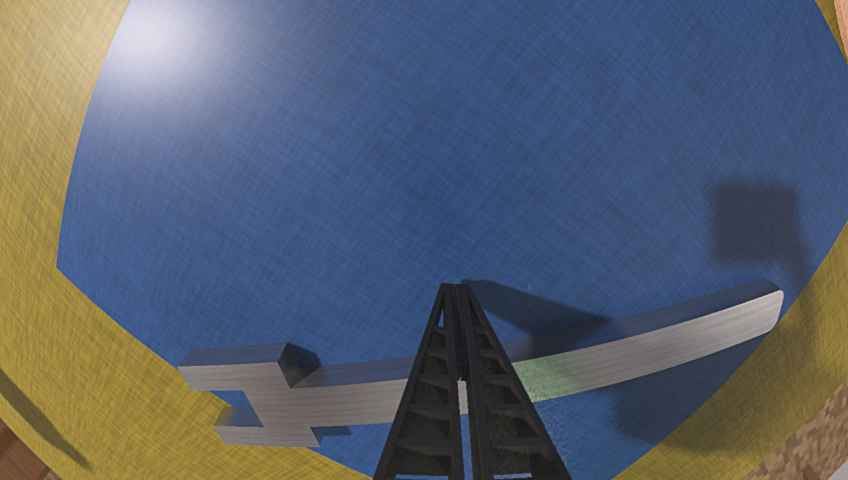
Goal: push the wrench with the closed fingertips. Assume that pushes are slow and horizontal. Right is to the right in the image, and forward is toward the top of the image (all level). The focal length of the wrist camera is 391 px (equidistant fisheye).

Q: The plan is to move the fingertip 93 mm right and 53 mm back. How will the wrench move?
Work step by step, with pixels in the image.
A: The push goes from (454, 291) to (656, 391).
In the image, it goes mostly right.
The center of mass is at (474, 380).
The push's line passes above the center of mass.
Pushing right, above the center of mass, turns it clockwise.
Answer: It slides, and turns clockwise by about 15° (seen from above).
